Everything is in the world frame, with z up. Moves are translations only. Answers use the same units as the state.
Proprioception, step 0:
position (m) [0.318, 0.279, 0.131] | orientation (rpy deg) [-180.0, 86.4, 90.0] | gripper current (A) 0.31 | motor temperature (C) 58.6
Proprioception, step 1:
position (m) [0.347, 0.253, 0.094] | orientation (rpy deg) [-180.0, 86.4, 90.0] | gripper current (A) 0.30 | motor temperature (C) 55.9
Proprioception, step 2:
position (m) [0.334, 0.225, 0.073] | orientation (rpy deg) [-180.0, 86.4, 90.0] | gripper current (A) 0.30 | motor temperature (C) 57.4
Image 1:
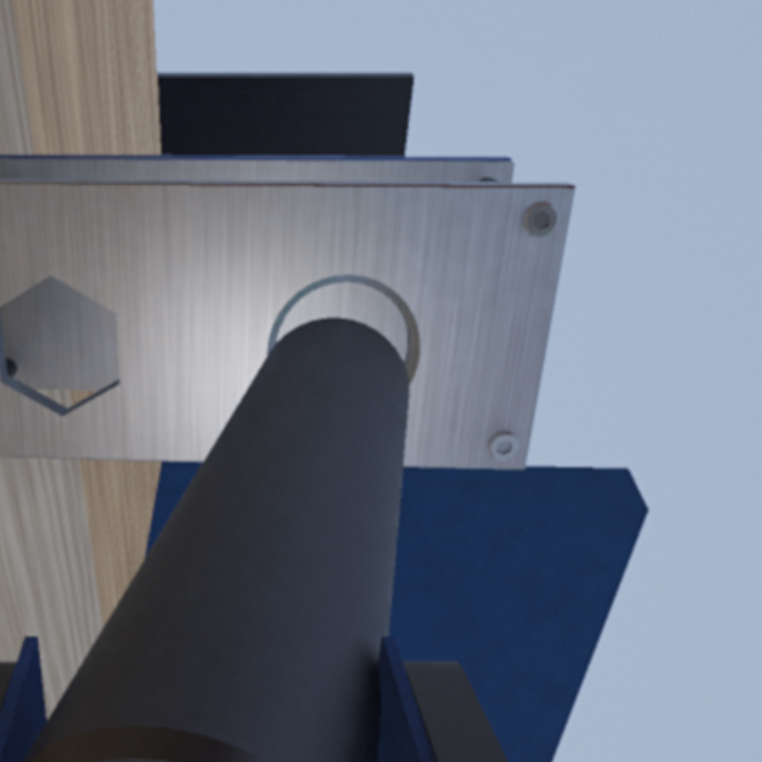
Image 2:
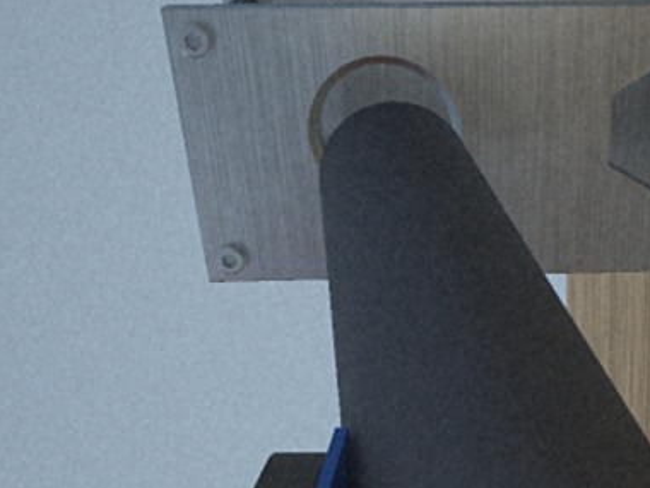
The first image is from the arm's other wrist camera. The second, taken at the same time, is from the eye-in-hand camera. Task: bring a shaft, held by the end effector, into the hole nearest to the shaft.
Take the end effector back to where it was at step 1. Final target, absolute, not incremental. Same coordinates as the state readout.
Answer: [0.347, 0.253, 0.094]

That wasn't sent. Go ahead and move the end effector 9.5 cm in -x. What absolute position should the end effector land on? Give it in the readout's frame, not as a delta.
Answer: [0.239, 0.225, 0.073]

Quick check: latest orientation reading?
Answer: [-180.0, 86.4, 90.0]
